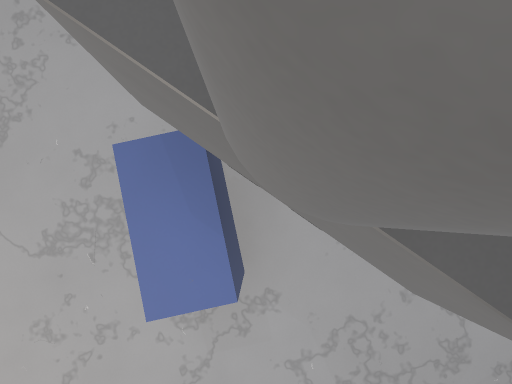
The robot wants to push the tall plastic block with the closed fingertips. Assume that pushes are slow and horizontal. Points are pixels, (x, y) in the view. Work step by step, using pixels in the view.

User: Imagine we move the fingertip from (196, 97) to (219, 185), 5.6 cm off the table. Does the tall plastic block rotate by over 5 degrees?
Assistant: Center of mass: (192, 221)
Looking along the push, its line passes 1.7 cm left of the center of mass.
Pushing on the left turns it clockwise.
Answer: Yes.
